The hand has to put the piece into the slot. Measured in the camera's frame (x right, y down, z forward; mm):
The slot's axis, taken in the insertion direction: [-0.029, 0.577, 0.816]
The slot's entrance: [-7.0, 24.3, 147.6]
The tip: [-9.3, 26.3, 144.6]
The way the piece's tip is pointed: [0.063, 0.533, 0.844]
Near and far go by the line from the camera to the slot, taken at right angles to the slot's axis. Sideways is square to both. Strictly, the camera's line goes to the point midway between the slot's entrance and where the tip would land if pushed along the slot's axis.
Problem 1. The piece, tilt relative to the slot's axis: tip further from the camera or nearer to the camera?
Further
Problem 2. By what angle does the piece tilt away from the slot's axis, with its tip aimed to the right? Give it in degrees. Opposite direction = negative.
5
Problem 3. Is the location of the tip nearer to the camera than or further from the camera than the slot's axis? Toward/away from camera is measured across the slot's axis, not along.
Nearer
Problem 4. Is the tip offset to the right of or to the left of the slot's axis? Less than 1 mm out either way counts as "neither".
Left
